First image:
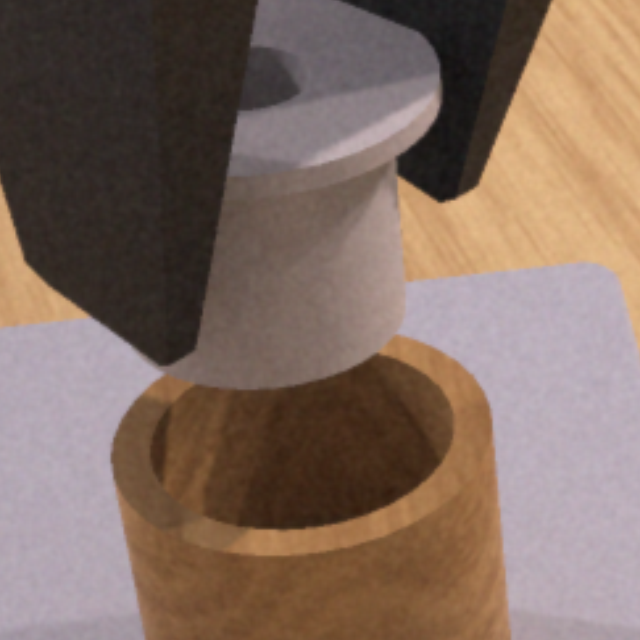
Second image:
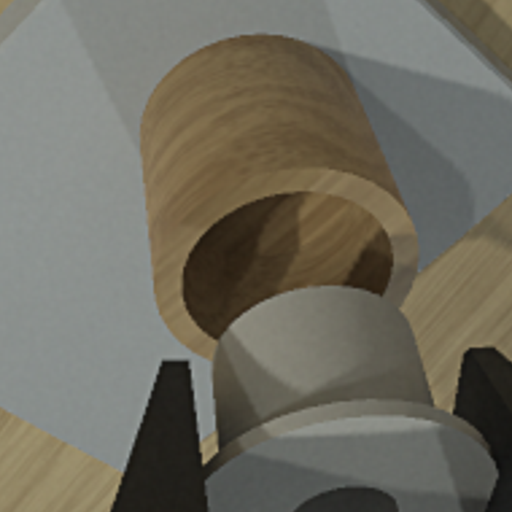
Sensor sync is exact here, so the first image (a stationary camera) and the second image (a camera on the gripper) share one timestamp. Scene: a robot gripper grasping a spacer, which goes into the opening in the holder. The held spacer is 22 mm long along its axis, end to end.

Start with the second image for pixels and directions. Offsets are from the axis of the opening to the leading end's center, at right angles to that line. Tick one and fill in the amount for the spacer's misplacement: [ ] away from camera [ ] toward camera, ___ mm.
Away from camera, 1.6 mm

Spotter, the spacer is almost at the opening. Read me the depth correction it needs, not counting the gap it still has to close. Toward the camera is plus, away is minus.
+1.6 mm
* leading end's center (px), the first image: [266, 311]
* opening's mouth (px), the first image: [303, 434]
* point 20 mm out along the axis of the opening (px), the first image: [276, 241]
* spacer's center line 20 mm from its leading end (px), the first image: [243, 99]
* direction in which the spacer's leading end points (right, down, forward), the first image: [-0.05, 0.83, 0.56]
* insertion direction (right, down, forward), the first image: [-0.04, 0.80, 0.59]
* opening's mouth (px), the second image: [288, 277]
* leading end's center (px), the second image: [314, 362]
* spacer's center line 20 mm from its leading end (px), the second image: [340, 504]
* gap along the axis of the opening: 12.9 mm
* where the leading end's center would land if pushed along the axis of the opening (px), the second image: [294, 286]
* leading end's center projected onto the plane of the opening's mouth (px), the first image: [284, 433]
